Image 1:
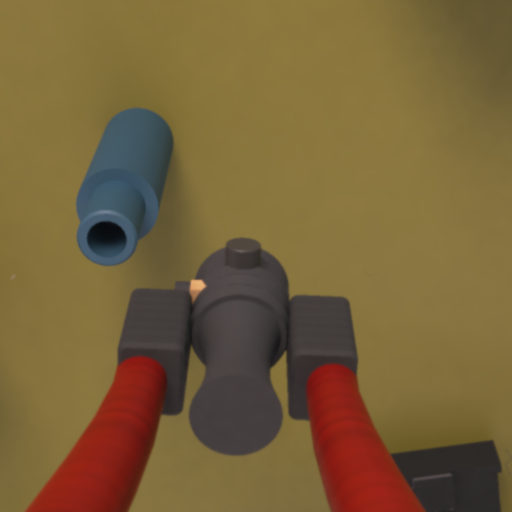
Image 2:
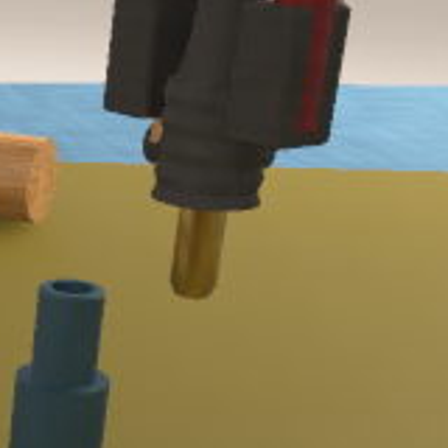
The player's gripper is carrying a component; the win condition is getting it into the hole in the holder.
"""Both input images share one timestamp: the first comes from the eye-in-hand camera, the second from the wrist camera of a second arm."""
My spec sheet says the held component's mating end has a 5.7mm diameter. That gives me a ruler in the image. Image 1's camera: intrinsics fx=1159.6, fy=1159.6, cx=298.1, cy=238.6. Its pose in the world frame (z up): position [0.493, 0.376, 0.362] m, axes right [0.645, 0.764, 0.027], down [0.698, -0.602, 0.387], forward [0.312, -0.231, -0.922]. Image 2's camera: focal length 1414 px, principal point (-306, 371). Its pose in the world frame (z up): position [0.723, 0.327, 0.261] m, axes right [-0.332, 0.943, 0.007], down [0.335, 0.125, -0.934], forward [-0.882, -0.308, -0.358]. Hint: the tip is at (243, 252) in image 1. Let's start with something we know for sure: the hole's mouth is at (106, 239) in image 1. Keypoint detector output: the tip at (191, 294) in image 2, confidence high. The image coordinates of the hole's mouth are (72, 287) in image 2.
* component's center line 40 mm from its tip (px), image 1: (237, 391)
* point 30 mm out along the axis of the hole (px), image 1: (76, 332)
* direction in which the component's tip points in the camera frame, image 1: [-0.03, -0.39, 0.92]
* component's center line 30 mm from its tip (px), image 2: (225, 52)
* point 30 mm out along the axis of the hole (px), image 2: (95, 69)
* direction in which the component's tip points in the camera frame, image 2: [-0.01, 0.93, 0.36]
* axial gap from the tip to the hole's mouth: 4.8 mm
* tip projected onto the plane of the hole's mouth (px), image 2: (186, 330)
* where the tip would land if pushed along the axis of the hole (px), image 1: (243, 239)
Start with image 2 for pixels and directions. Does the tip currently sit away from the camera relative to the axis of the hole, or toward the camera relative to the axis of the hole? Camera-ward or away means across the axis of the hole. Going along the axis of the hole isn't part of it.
toward
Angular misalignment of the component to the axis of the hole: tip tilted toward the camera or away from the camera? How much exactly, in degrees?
0 deg
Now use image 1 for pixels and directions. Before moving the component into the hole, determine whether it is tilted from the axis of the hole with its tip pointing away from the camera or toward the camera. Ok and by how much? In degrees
0 deg
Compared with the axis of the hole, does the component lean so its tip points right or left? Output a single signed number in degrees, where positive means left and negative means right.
0
